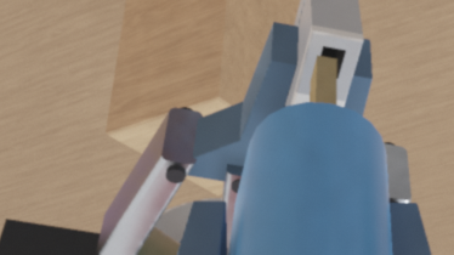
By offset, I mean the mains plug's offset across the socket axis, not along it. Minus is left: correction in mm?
1 mm
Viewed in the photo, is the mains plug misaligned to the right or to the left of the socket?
Left
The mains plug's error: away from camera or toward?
Toward the camera.
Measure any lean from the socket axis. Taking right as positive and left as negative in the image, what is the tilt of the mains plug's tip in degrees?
3°
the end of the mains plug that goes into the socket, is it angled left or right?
right
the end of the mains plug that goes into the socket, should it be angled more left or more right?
left
